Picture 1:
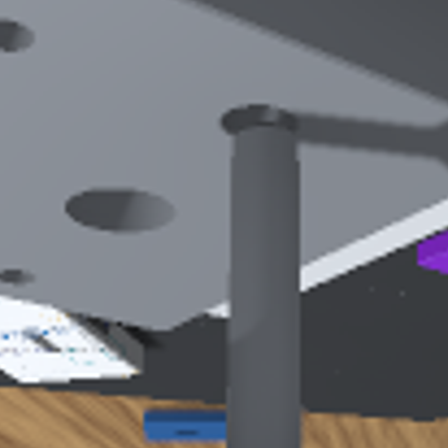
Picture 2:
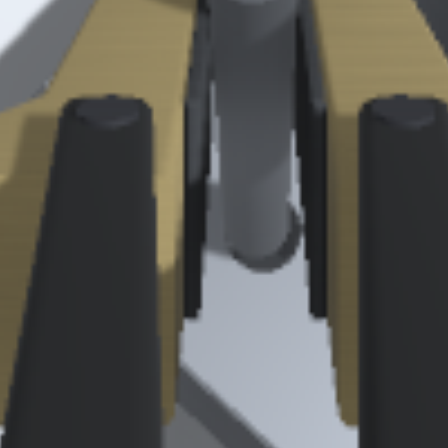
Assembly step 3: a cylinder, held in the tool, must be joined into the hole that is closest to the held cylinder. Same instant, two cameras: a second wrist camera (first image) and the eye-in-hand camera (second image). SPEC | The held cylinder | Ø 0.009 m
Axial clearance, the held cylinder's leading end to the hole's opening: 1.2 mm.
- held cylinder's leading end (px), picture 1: (265, 132)
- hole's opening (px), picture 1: (258, 123)
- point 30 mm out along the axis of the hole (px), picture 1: (255, 341)
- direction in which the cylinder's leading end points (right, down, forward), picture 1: [-0.01, -0.90, 0.44]
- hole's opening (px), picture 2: (262, 230)
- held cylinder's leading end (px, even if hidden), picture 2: (256, 225)
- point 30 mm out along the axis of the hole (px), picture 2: (263, 148)
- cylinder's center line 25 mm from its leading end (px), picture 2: (255, 150)
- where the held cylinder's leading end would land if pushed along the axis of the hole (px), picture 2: (256, 228)
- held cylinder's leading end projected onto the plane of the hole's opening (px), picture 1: (265, 124)

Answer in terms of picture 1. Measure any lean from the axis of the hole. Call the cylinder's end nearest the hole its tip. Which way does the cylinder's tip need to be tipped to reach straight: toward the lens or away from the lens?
Away from the lens, by 2°.

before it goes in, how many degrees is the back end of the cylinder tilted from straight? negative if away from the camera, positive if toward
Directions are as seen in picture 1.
-2°

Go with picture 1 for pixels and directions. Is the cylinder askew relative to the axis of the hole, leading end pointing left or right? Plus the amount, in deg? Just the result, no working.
0°
